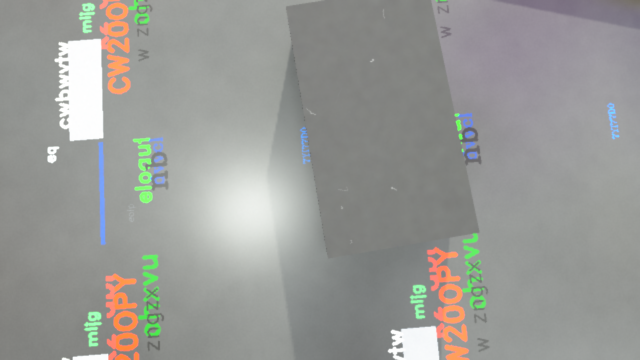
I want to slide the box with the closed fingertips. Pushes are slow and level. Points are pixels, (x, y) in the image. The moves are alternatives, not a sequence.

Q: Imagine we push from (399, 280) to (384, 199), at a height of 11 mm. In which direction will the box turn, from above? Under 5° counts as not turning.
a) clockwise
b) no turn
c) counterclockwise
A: b

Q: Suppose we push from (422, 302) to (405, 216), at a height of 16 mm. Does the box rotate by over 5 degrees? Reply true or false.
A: false

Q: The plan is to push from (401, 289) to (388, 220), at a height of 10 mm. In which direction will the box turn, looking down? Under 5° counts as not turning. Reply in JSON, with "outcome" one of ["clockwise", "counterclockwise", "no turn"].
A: {"outcome": "no turn"}
